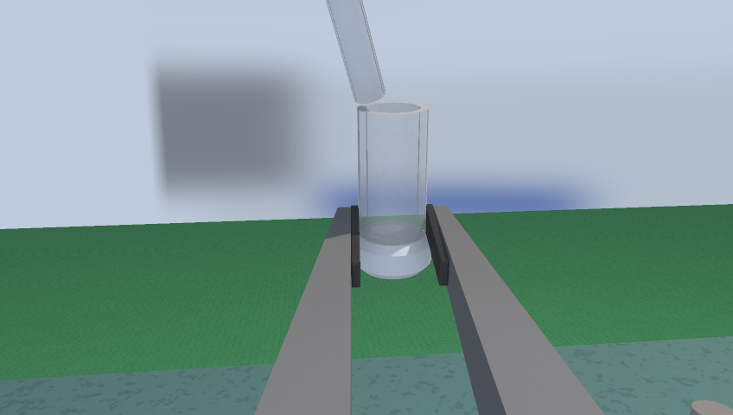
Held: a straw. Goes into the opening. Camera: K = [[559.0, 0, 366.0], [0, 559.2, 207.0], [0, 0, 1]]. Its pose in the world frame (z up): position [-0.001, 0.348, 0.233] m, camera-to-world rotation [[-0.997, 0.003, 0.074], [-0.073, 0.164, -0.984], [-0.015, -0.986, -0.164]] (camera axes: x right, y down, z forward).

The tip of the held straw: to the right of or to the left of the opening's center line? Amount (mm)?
left, 5.2 mm
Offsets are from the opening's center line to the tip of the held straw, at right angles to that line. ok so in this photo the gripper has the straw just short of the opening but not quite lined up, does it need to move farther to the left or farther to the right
farther to the right
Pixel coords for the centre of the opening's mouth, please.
(393, 107)
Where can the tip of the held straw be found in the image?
(370, 96)
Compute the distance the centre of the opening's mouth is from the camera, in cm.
13.0 cm
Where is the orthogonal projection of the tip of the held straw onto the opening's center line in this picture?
(393, 96)
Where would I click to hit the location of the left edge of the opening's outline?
(365, 107)
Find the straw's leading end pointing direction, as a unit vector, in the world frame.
[-0.21, -0.42, -0.88]
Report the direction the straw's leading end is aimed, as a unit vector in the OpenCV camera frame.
[0.25, 0.80, 0.54]
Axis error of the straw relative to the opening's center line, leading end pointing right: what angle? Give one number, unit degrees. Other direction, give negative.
13.6
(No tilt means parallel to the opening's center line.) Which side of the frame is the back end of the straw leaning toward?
Left
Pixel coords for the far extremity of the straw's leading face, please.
(369, 90)
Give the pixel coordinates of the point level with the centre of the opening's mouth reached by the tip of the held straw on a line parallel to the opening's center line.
(370, 107)
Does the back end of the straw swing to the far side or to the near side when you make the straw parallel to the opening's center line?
far side
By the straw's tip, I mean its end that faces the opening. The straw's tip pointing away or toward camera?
away
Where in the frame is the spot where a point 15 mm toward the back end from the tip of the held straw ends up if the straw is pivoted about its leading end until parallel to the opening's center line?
(369, 27)
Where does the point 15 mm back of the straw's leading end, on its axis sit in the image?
(352, 32)
